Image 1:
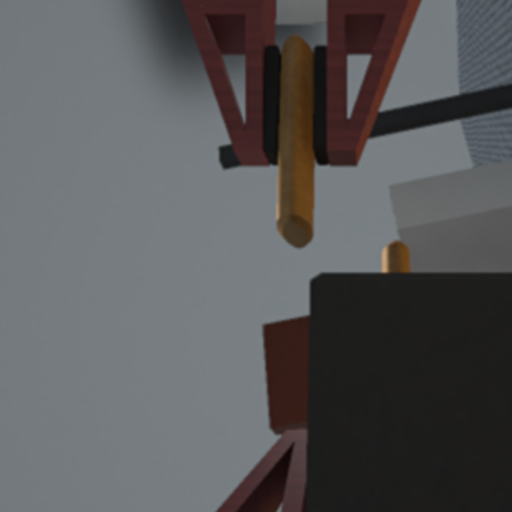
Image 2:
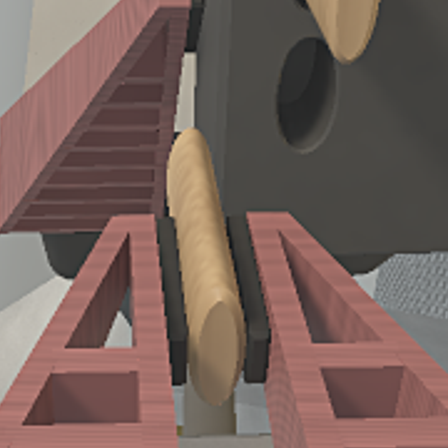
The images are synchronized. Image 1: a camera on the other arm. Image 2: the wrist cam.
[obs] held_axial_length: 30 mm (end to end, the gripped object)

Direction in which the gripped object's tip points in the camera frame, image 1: [0.00, 0.98, -0.19]
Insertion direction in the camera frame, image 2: [-0.01, -0.45, 0.89]
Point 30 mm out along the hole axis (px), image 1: x=398, y=136
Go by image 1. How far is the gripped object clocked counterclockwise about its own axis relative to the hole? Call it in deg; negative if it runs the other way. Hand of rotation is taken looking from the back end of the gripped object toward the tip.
0
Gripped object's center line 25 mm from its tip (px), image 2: x=211, y=319
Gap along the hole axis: 11.5 mm
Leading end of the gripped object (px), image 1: x=295, y=236
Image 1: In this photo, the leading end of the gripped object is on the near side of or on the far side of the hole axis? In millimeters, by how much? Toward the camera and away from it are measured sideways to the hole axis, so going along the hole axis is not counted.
Near side, 3.4 mm
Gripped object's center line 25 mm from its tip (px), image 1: x=299, y=85
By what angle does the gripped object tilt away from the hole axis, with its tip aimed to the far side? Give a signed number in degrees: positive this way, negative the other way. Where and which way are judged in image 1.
0
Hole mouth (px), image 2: x=307, y=96
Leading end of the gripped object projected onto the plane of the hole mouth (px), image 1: x=293, y=310
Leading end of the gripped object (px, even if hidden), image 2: x=188, y=176
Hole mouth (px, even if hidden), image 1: x=400, y=316
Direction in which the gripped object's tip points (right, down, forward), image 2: [-0.01, -0.45, 0.89]
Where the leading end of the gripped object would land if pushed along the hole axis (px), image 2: x=180, y=127
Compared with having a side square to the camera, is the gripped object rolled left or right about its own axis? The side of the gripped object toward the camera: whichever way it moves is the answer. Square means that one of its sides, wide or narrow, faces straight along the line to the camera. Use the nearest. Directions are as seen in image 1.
Left
